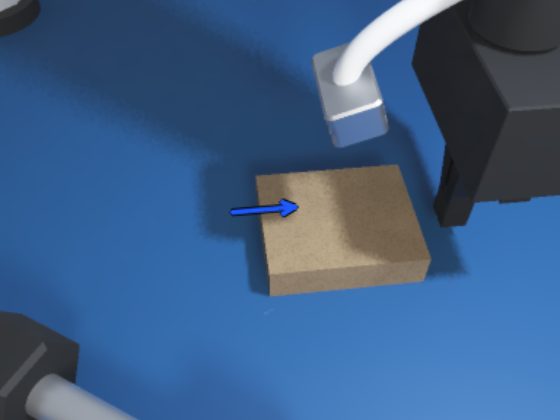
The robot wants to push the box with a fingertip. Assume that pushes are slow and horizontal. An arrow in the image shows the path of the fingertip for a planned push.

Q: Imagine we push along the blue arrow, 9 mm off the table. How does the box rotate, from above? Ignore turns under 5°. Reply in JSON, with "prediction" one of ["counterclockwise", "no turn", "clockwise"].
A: {"prediction": "clockwise"}
